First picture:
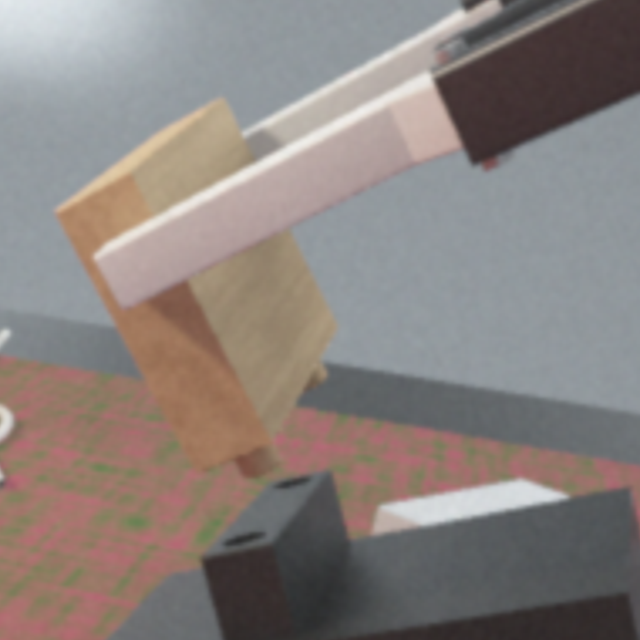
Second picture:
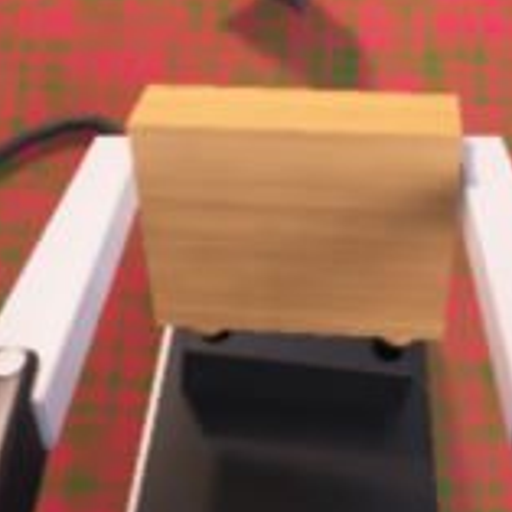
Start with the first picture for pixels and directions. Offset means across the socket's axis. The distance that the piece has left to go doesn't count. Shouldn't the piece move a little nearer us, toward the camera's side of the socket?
No
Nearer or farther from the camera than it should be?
nearer
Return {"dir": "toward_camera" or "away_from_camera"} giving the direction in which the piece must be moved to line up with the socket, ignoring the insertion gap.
{"dir": "away_from_camera"}
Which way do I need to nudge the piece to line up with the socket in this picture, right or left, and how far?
Left, 7 mm
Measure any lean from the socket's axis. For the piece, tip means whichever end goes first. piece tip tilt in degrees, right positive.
12
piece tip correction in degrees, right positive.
-12
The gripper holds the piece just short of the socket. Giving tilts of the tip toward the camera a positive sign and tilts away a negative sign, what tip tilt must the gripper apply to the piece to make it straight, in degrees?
+6°
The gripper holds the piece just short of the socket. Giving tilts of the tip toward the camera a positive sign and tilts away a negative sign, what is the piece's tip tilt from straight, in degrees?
-6°
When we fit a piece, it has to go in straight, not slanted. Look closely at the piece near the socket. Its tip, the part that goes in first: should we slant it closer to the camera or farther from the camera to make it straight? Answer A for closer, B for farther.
A
